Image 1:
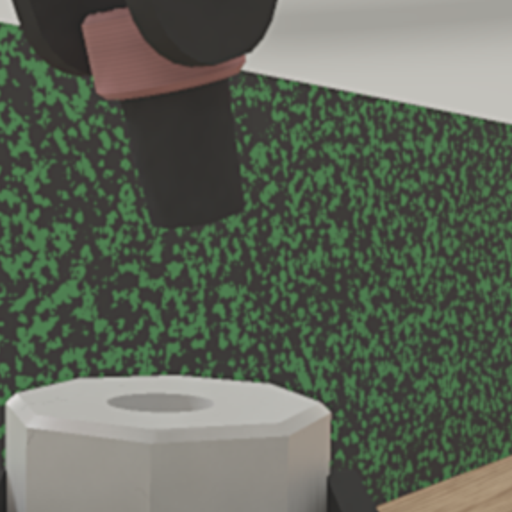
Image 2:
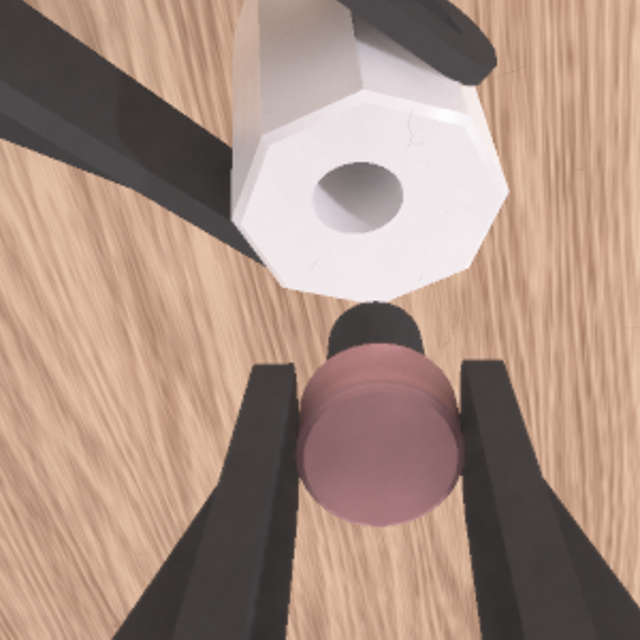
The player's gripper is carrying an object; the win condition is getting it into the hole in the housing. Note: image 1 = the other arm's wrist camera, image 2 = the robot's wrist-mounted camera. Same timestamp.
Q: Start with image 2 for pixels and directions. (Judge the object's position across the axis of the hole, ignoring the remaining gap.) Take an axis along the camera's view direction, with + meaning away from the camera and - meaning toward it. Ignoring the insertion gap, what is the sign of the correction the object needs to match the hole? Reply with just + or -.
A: -
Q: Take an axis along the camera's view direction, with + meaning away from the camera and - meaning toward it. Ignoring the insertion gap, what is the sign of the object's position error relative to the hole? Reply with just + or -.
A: +
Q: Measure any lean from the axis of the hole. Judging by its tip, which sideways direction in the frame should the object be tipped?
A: Left
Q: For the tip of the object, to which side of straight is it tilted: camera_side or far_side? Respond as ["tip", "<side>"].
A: ["tip", "far_side"]
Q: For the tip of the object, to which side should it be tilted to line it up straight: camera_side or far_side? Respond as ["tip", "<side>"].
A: ["tip", "camera_side"]
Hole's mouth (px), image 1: (160, 402)
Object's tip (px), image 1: (197, 213)
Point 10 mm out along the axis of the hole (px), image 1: (161, 329)
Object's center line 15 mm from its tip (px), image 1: (177, 108)
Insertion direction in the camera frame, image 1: [-0.01, 1.00, 0.04]
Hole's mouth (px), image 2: (357, 198)
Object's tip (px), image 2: (375, 343)
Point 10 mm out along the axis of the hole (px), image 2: (363, 239)
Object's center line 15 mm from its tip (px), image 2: (377, 397)
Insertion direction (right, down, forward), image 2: [-0.10, -0.58, 0.81]
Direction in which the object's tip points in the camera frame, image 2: [-0.02, -0.29, 0.96]
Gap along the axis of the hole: 26.0 mm
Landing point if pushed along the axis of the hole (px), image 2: (359, 227)
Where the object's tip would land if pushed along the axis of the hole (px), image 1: (194, 398)
